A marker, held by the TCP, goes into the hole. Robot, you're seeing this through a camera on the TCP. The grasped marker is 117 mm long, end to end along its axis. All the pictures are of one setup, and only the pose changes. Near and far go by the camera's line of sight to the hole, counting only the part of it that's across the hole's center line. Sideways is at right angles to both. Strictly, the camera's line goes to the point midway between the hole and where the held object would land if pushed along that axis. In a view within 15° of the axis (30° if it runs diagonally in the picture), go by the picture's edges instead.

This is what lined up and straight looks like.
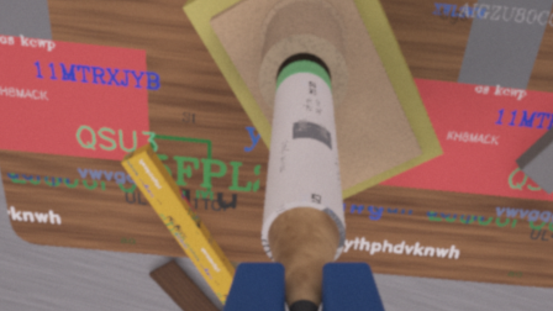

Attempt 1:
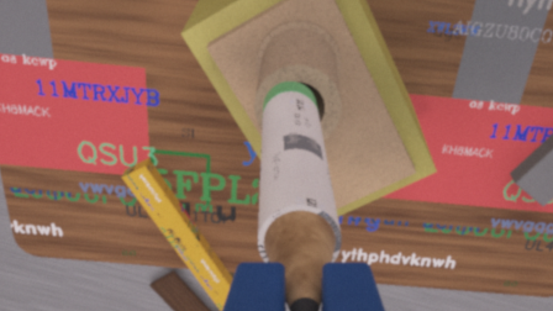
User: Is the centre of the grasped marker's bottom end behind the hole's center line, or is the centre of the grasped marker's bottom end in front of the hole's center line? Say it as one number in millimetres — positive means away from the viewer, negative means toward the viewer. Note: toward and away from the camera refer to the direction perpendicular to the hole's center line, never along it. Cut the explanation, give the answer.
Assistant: -3.0
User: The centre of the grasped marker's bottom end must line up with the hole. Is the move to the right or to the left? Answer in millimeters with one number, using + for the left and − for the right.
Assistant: -2.6
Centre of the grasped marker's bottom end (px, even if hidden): (289, 107)

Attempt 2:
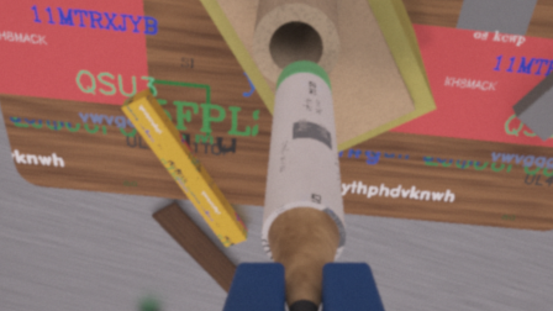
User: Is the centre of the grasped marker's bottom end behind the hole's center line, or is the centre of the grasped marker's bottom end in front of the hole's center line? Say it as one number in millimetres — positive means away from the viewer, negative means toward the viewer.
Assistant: 4.5
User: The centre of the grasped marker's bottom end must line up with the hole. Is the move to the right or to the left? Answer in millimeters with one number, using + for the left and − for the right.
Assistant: 2.8
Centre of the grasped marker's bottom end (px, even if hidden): (303, 87)

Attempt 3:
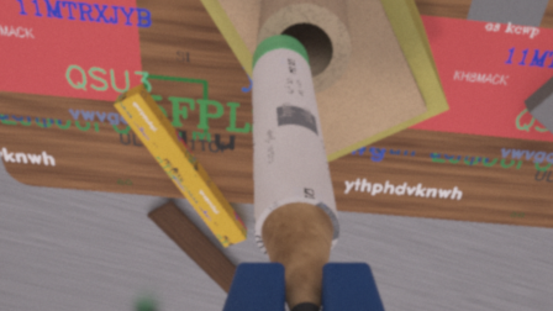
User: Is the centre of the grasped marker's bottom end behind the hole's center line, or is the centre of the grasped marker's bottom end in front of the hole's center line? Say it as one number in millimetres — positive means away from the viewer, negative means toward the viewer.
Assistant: 3.1
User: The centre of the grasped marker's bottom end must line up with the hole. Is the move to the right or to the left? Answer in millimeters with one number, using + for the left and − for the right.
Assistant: -7.0
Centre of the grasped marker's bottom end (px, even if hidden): (280, 61)

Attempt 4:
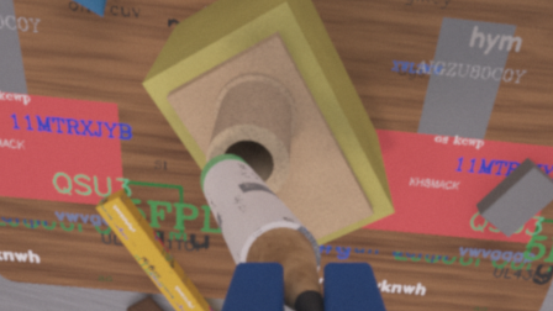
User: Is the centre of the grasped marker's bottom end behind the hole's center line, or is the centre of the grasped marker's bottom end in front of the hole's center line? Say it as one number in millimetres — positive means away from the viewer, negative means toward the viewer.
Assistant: 1.9
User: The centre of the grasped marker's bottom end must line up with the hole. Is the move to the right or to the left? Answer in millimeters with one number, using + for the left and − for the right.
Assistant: -6.2
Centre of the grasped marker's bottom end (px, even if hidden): (226, 179)

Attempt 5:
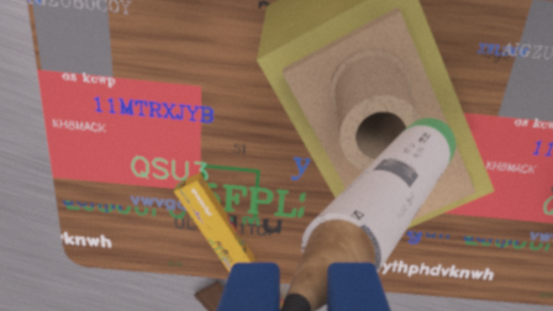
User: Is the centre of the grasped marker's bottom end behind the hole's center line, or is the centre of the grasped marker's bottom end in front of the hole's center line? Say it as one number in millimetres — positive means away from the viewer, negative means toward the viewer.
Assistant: -0.8
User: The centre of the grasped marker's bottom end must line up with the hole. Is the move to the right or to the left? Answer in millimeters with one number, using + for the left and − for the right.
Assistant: 14.0
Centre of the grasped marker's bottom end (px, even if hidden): (429, 144)

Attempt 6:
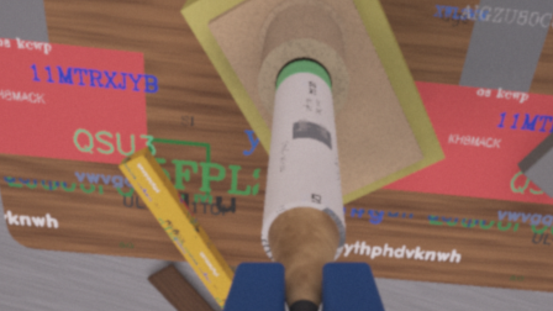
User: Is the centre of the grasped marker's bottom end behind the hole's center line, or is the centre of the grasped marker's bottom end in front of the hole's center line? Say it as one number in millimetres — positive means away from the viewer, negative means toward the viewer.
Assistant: 0.1
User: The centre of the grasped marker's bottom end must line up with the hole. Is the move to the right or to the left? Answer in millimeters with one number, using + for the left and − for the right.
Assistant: 0.0
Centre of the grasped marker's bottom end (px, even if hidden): (303, 87)

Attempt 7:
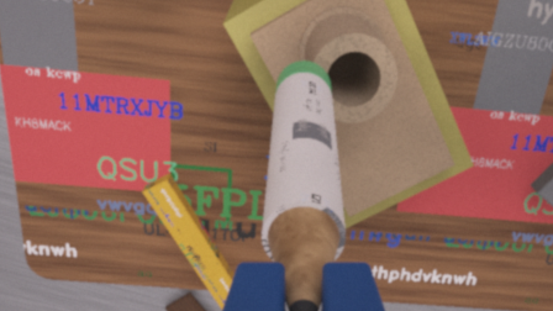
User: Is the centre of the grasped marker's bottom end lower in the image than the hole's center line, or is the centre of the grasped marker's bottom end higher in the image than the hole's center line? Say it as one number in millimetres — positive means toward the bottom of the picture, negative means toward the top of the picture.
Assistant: -0.2
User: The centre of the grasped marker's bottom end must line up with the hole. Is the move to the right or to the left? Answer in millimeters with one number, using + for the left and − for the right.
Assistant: -16.6
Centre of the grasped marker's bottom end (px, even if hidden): (303, 87)
